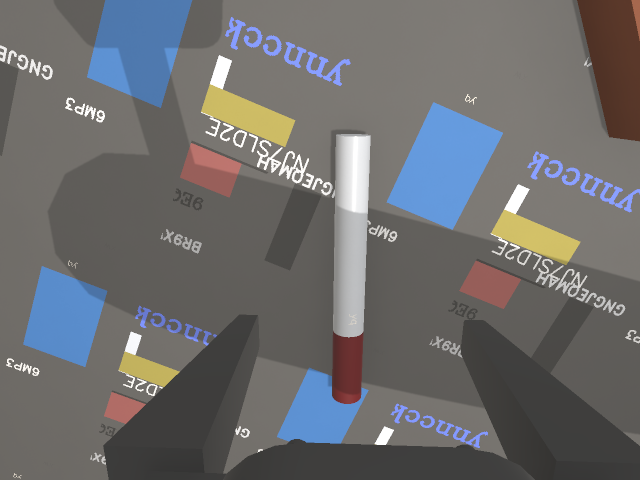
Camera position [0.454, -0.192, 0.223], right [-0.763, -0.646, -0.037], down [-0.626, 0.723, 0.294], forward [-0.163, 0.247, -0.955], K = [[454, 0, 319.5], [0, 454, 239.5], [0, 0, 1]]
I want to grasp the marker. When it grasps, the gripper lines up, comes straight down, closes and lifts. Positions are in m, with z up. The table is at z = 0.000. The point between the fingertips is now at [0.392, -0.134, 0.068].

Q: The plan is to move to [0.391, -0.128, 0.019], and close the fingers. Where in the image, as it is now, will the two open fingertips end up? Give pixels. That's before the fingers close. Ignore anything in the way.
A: [271, 290] and [429, 293]

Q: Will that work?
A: No
